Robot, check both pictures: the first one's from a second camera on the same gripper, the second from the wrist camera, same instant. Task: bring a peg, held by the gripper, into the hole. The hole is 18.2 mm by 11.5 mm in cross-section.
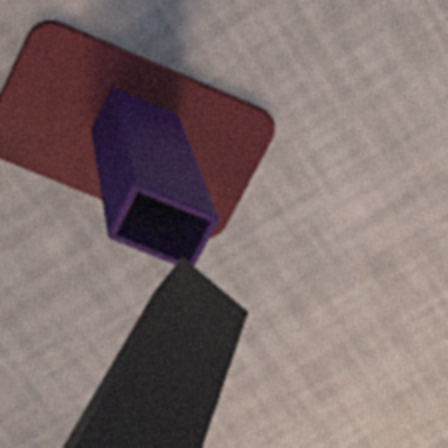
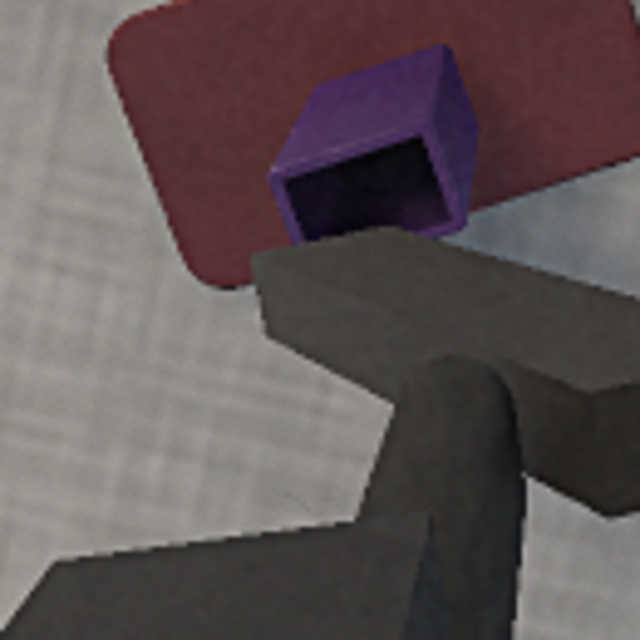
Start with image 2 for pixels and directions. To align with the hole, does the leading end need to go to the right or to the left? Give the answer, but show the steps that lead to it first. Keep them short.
Leading end at (327, 280), hole at (367, 201)
Gap along the axis ≈ 30.1 mm
Pushed straight in, it lands at (348, 220)
Its miss has a component of 19.5 px to the left
Scale that way ≈ 8.17 px/mm
Offset = 19.5 / 8.17 = 2.4 mm
So: Right

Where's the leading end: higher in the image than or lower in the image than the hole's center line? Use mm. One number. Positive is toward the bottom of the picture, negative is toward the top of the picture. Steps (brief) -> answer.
Leading end at (327, 280), hole at (367, 201)
Gap along the axis ≈ 30.1 mm
Pushed straight in, it lands at (348, 220)
Its miss has a component of 19.3 px toward the bottom of the picture
Scale that way ≈ 7.99 px/mm
Offset = 19.3 / 7.99 = 2.4 mm
So: +2.4

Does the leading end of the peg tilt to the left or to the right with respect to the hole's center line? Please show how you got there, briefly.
Leading end at (327, 280)
50 mm back along its center line: (470, 337)
If it were straight, that would be at (279, 417)
The difference has a component of 190.8 px to the right
At about 11.09 px/mm, that's 190.8 / 11.09 = 17.2 mm
Its back end leans asin(17.2 / 50) = 20° that way, so its leading end points to the left
So: Left

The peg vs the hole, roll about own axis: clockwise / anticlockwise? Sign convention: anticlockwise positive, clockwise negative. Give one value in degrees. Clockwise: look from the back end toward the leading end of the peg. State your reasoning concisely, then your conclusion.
Across its leading end, its midline runs from (319, 239) to (334, 321)
Matched to the hole, that would run from (312, 242) to (341, 319)
So it's rolled about 10° clockwise
So: -10

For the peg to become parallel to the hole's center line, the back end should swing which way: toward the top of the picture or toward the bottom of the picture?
Down
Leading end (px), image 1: (201, 301)
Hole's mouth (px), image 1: (163, 228)
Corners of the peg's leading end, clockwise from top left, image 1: (182, 256), (248, 312), (219, 345), (154, 290)
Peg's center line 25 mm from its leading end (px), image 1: (174, 357)
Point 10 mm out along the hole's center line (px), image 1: (169, 250)
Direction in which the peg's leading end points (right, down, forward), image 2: [-0.36, -0.15, 0.92]
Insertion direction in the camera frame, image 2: [-0.02, -0.29, 0.96]
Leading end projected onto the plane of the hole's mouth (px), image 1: (178, 227)
